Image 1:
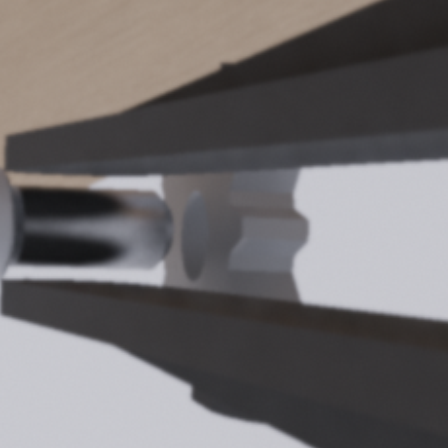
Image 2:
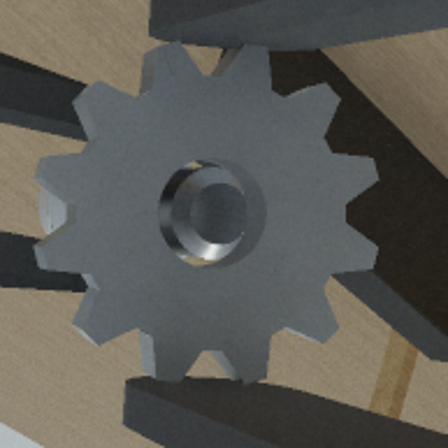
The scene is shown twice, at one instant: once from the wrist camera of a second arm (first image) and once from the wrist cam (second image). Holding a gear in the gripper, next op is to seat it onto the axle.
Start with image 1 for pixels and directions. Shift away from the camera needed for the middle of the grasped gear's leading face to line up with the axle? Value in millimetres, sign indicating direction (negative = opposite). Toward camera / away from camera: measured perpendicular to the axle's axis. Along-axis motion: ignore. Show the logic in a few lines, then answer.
Image 1: leading end at (194, 236), axle at (163, 230)
Image 2: leading end at (195, 212), axle at (220, 213)
Let g be the gap along the axis, d the offset away from image 1's camera, and s the offset downward in image 1
s ≈ 0.7 mm
In image 1 it looks 4.5 mm out along the axis: 0.92 g - 0.39 d = 4.5
In image 2 it looks -3.0 mm out along the axis: 0.37 g + 0.92 d - 0.13 s = -3.0
Solving: g = 3.0 mm, d = -4.4 mm
Answer: +4.4
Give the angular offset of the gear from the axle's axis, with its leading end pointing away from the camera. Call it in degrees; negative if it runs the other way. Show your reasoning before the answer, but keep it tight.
Leading end at (194, 236)
10 mm back along its center line: (260, 238)
If it were straight, that would be at (256, 238)
The difference has a component of 4.4 px towards the camera
At about 3.22 px/mm, that's 4.4 / 3.22 = 1.4 mm
Its back end leans asin(1.4 / 10) = 8° that way, so its leading end points away from the camera
Answer: +8
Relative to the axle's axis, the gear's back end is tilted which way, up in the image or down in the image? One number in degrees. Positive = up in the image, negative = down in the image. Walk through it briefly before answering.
Leading end at (194, 236)
10 mm back along its center line: (260, 238)
If it were straight, that would be at (256, 238)
The difference has a component of 0.5 px down in the image
At about 6.73 px/mm, that's 0.5 / 6.73 = 0.1 mm
Its back end leans asin(0.1 / 10) = 1° that way, so its leading end points up in the image
Answer: -1
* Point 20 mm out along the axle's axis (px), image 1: (285, 234)
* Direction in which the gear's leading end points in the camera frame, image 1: [-1.00, -0.04, -0.06]
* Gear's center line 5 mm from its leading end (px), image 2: (204, 213)
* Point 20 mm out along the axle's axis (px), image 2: (283, 218)
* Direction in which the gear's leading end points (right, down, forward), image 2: [-0.11, -0.01, 0.99]
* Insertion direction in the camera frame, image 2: [-0.24, -0.03, 0.97]
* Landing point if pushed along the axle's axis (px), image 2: (187, 212)
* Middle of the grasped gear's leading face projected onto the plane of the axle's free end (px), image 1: (174, 235)
